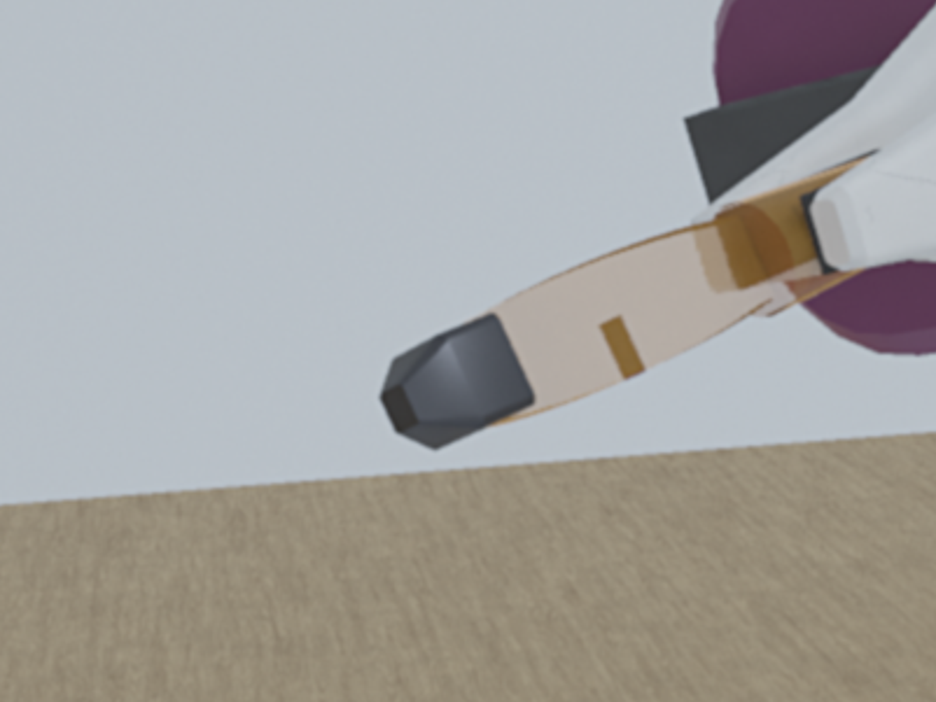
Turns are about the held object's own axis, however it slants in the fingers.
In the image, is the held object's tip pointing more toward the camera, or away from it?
toward
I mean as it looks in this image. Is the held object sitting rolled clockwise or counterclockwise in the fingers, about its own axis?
counterclockwise
